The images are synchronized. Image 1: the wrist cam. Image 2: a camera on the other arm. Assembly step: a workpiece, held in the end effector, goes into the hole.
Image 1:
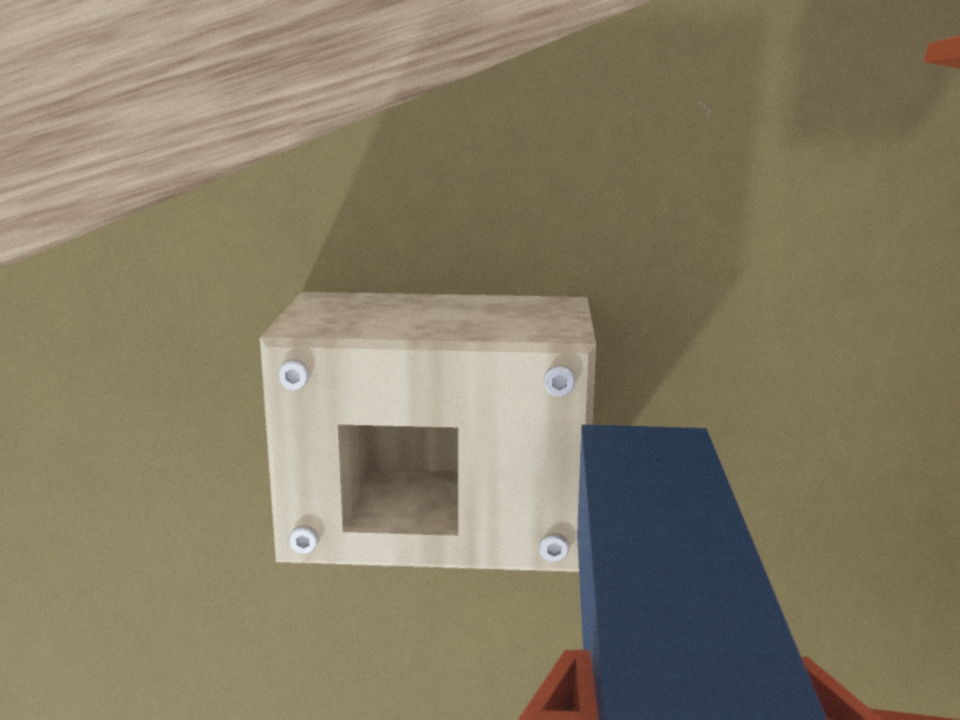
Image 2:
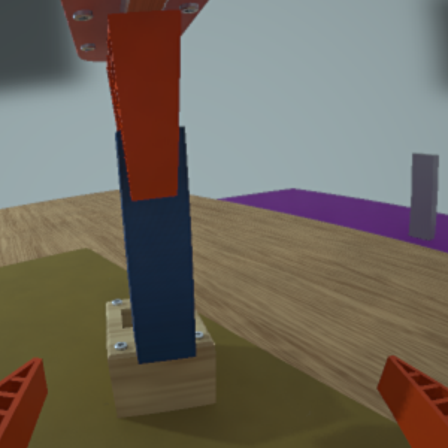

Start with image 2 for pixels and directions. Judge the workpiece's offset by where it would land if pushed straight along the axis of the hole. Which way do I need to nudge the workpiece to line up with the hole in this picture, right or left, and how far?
Left, 6.4 mm
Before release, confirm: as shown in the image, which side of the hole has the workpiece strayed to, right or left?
Right
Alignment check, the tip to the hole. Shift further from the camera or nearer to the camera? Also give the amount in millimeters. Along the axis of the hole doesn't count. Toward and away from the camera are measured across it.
37.9 mm further
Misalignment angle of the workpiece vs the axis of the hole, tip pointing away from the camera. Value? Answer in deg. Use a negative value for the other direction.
-1
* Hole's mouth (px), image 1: (399, 481)
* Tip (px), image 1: (640, 482)
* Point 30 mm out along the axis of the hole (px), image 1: (368, 579)
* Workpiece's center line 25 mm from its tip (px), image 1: (657, 564)
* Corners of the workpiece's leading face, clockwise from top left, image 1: (581, 424), (706, 428), (697, 539), (577, 535)
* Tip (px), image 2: (163, 346)
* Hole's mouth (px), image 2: (143, 315)
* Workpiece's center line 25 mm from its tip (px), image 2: (158, 277)
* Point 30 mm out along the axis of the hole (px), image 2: (136, 249)
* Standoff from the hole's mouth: 5.6 mm
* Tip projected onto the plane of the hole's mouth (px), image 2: (164, 360)
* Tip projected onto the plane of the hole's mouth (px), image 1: (636, 467)
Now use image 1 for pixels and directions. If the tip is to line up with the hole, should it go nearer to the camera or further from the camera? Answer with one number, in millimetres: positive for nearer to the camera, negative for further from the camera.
-4.6
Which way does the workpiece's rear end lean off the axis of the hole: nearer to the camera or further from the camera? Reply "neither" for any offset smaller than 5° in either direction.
neither
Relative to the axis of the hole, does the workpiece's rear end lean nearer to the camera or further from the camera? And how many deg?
1° nearer
